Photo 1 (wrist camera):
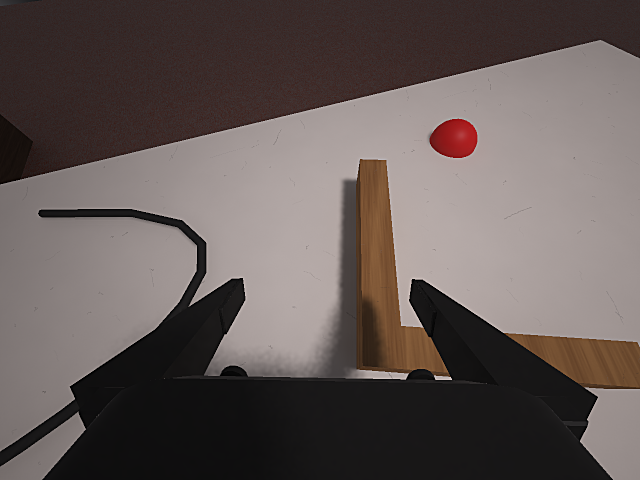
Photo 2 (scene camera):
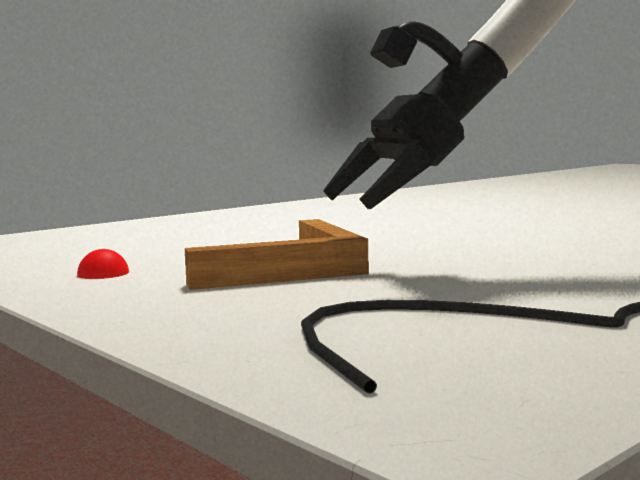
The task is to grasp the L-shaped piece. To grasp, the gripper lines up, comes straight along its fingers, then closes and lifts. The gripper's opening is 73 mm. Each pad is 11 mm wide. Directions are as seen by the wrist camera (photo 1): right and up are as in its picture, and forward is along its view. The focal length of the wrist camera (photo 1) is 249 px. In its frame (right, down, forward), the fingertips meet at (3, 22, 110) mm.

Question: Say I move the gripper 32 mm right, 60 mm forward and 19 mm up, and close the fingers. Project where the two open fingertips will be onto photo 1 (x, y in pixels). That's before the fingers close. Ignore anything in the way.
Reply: (317, 243) and (424, 244)

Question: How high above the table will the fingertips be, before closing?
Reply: 23 mm

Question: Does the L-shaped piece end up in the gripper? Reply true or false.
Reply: true

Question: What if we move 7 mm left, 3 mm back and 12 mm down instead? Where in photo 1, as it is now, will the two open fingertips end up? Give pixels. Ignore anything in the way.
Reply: (226, 317) and (397, 319)

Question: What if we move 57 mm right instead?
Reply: (373, 288) and (541, 290)

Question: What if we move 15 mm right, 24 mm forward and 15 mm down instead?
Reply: (285, 307) and (422, 308)

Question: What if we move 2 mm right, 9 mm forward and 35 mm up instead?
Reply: (255, 211) and (407, 211)

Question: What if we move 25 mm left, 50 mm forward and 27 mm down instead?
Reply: (229, 315) and (342, 316)

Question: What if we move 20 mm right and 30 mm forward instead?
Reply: (296, 278) and (427, 279)

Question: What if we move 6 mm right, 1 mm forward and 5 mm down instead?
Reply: (258, 299) and (422, 301)
